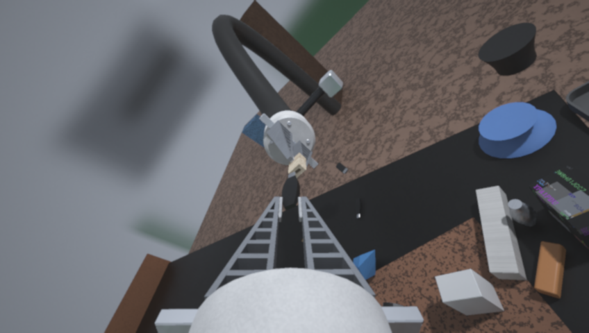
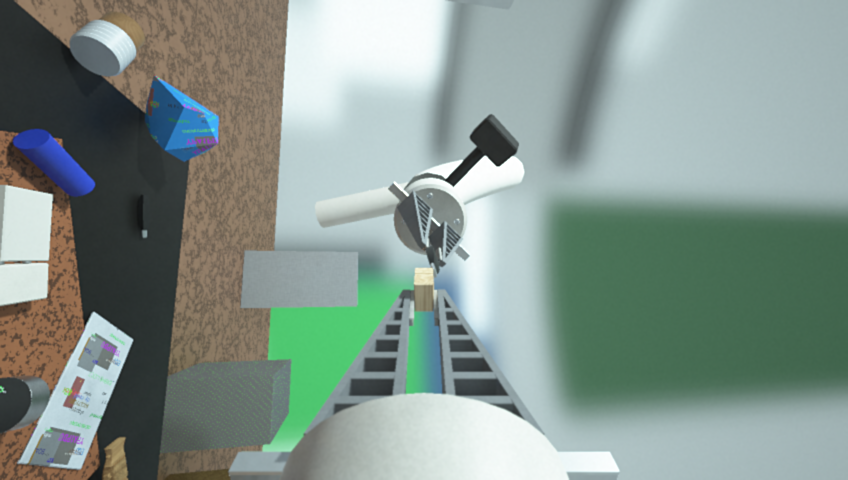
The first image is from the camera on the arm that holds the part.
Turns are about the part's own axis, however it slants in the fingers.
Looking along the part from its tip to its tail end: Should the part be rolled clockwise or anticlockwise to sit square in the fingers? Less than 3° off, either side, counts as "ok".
Anticlockwise
